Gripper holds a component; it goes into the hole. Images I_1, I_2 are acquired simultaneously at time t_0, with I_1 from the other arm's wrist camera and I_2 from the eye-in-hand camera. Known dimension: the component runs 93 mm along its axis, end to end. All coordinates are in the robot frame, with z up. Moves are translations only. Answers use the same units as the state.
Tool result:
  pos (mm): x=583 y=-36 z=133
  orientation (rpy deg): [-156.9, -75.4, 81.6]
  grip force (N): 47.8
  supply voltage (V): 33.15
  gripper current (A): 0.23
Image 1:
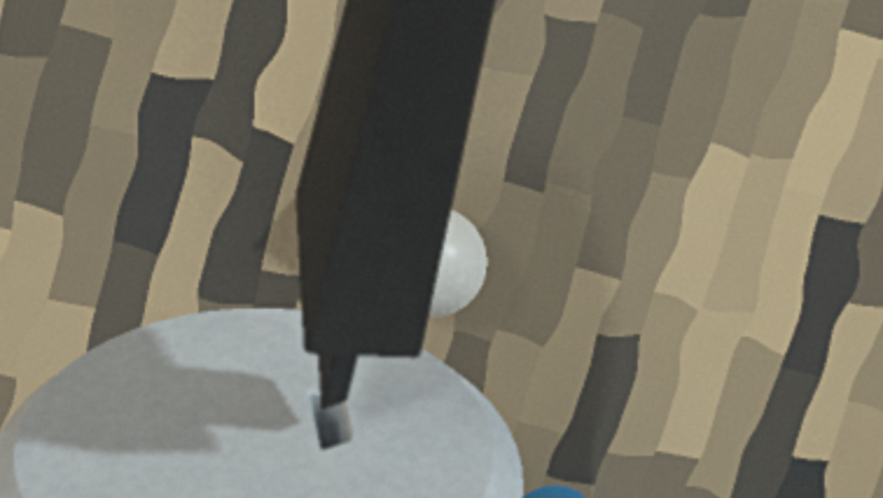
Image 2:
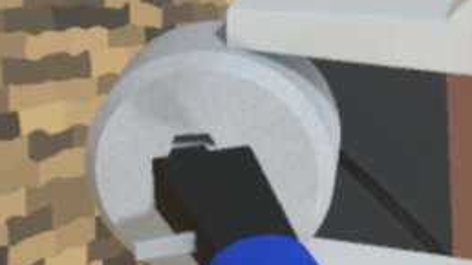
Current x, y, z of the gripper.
x=583 y=-36 z=133
